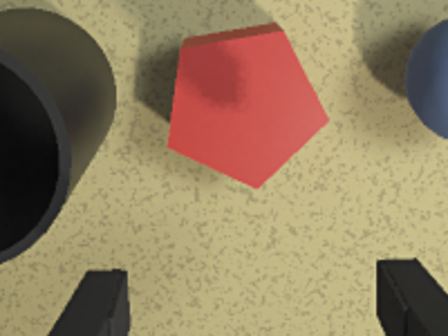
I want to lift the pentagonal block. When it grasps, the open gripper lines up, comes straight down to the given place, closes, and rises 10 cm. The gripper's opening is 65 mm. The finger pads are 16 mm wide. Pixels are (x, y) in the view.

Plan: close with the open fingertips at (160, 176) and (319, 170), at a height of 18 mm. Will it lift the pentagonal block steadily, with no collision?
No.
